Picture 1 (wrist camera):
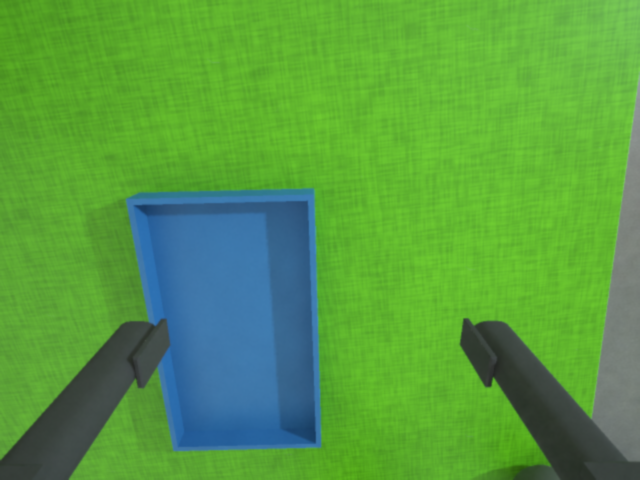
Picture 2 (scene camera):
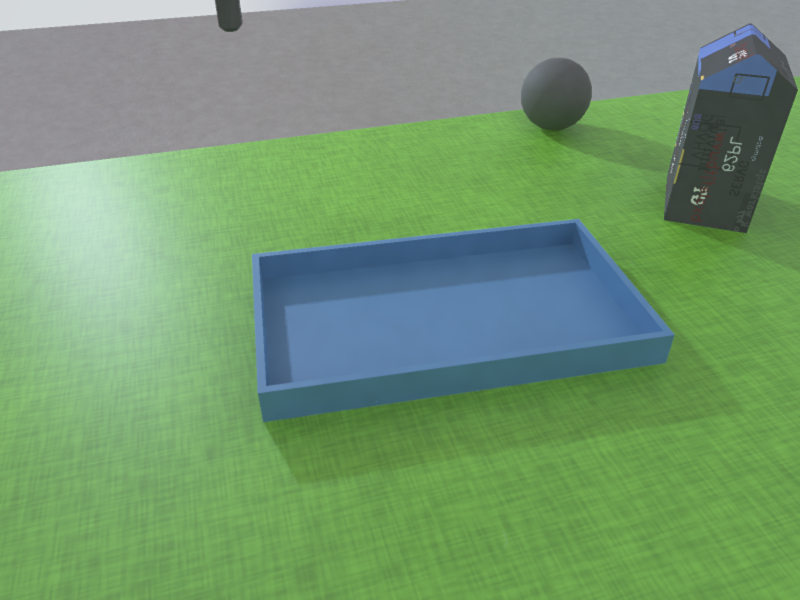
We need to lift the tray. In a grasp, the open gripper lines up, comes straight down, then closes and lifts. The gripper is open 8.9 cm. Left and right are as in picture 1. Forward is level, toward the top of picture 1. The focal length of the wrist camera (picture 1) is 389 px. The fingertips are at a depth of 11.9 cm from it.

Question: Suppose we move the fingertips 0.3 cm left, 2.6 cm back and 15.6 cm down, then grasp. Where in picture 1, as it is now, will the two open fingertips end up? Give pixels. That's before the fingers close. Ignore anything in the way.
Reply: (248, 242) and (374, 242)

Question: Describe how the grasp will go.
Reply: It's held firmly, and lifts cleanly.

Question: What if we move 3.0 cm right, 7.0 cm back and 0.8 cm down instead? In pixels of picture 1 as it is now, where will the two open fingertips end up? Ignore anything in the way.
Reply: (278, 476) and (509, 475)

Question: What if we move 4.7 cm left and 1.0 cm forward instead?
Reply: (3, 301) and (306, 301)

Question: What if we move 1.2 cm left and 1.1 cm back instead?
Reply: (135, 362) and (418, 362)

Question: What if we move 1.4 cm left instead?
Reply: (122, 331) and (414, 331)
